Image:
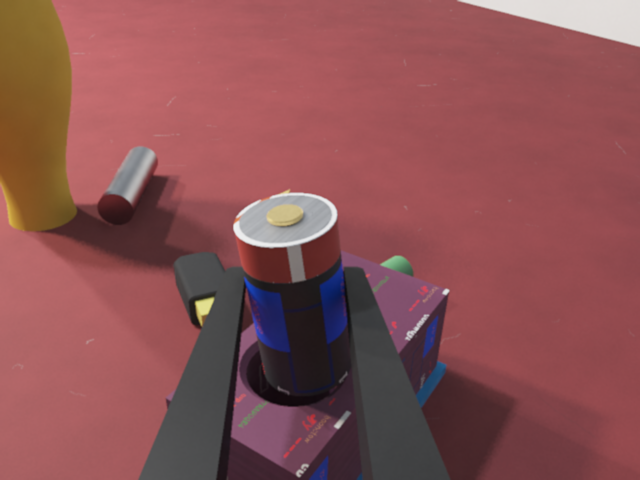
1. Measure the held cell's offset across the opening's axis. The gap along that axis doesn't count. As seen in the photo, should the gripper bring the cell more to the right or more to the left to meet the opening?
It should bring it more to the left.

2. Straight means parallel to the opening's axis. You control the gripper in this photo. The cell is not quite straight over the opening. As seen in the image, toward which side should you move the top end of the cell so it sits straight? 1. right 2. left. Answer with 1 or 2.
1

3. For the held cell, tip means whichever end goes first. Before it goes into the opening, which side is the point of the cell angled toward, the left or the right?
It's angled toward the right.

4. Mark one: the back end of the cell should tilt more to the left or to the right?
right

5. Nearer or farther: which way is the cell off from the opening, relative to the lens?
Nearer
